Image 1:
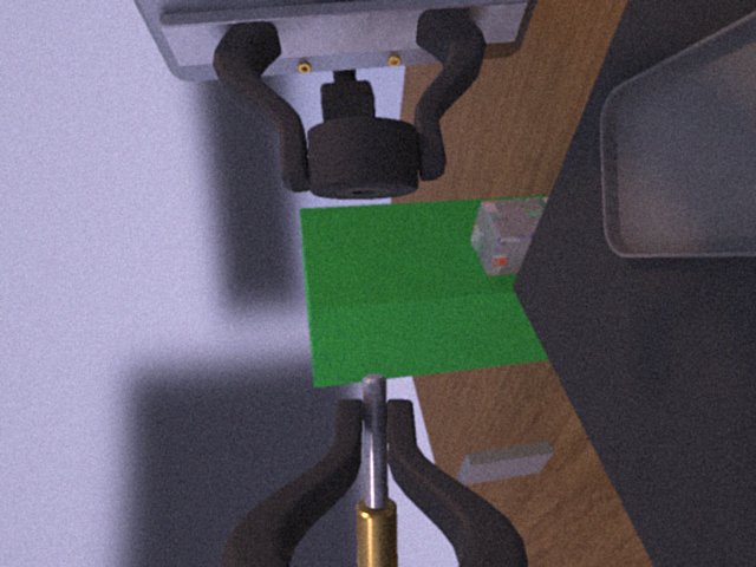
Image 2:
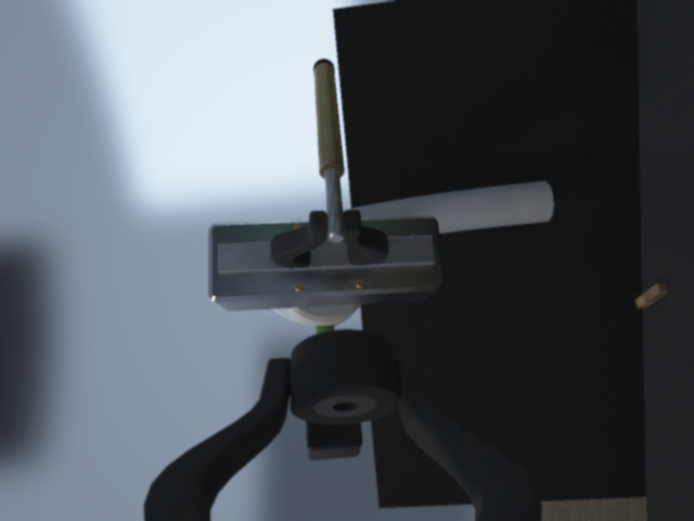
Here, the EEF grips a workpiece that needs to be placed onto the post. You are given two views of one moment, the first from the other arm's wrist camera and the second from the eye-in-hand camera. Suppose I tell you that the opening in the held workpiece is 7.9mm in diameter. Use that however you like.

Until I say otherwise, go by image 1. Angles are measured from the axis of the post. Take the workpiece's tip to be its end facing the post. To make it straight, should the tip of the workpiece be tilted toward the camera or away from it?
The tip should be tilted 3° away from the camera.
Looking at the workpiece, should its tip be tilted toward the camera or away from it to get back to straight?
away
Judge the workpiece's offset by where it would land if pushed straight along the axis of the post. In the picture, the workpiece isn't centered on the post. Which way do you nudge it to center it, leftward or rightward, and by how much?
Rightward, 1.9 mm
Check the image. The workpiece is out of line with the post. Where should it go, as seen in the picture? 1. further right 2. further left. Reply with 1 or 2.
1
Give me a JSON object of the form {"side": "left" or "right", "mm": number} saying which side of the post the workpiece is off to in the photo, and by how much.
{"side": "left", "mm": 1.9}
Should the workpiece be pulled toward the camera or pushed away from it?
pulled
